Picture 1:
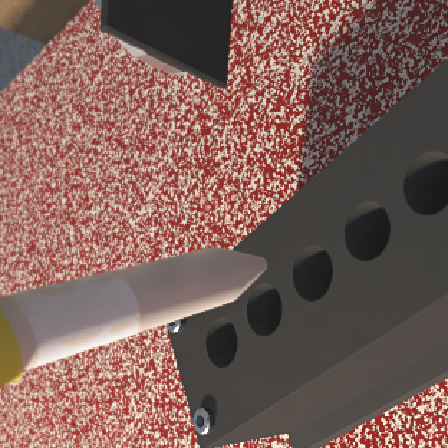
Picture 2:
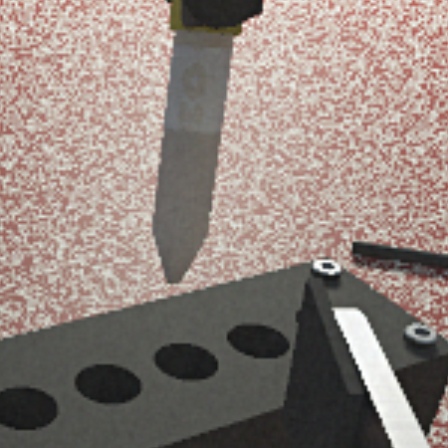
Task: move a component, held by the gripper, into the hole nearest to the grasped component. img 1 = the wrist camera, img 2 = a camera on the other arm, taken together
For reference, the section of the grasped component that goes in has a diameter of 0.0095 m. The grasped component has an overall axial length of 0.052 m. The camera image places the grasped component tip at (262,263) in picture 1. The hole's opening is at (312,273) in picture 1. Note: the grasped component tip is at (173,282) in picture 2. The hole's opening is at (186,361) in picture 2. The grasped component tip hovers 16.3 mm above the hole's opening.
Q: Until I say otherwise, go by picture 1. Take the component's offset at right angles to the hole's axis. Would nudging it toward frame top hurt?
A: Yes
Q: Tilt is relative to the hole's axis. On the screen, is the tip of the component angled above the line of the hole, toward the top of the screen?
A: Yes
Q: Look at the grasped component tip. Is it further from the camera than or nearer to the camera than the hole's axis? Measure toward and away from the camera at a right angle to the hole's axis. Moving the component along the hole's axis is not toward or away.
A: Nearer
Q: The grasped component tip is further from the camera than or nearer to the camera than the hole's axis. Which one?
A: Nearer
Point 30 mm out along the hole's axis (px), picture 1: (174,257)
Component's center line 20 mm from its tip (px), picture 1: (155,293)
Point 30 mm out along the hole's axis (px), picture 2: (212,210)
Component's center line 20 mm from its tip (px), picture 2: (188,163)
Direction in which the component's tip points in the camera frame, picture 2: [-0.09, 0.95, 0.31]
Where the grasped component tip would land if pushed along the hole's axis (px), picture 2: (161,361)
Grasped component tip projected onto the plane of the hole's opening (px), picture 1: (328,271)
